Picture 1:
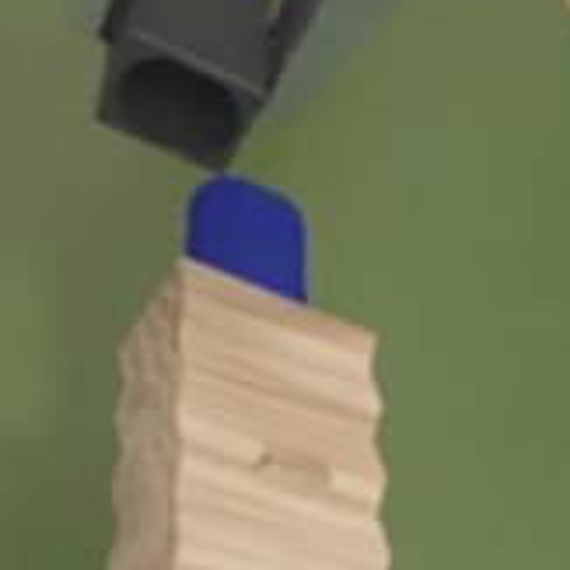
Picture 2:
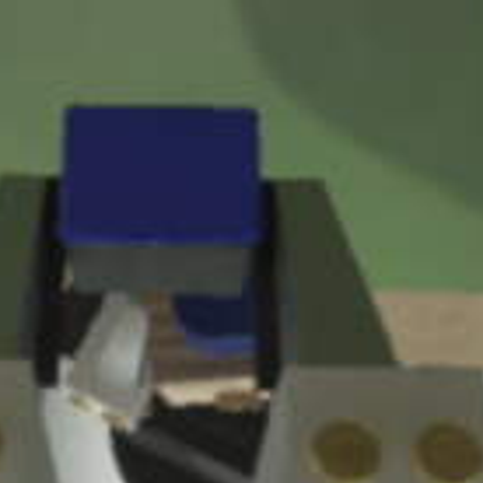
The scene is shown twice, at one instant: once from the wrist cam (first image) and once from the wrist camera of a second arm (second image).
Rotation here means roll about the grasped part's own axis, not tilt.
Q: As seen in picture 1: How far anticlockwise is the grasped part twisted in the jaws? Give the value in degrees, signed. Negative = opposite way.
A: -30
